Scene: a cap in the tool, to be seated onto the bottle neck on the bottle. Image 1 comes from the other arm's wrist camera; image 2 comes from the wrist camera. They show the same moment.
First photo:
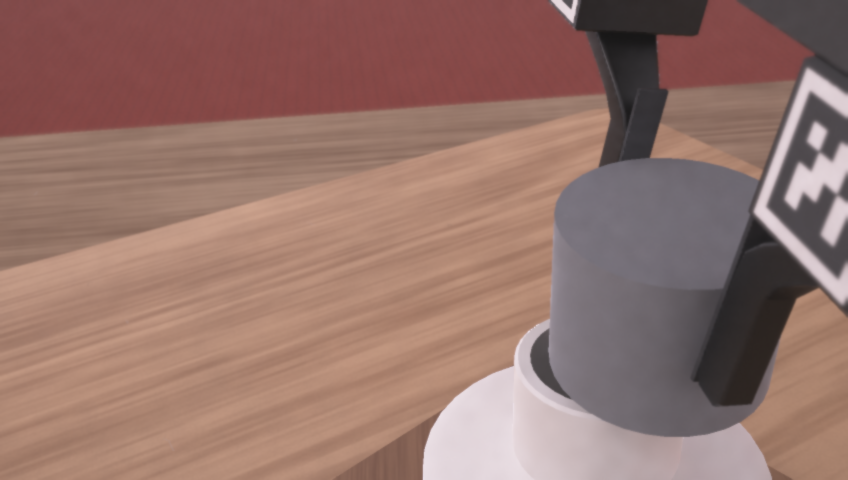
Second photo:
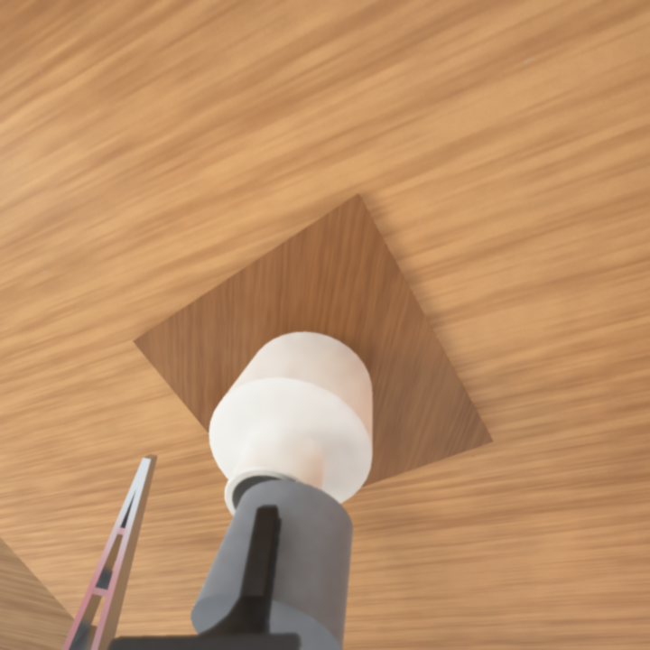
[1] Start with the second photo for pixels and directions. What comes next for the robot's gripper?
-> Swing the cap's rear end 4° toward the viewer, pivoting on its leading end. Move the cap 8.0 mm to the left and 1.2 mm toward the viewer. Then slide it straight on.
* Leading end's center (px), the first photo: (656, 358)
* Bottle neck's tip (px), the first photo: (602, 359)
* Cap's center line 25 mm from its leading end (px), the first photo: (674, 220)
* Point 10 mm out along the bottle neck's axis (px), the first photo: (606, 305)
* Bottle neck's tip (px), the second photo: (269, 505)
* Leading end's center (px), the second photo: (294, 521)
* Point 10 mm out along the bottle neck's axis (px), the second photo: (258, 540)
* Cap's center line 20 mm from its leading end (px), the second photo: (272, 606)
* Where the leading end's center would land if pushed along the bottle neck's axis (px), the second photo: (295, 516)
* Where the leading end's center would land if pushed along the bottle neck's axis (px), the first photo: (655, 365)
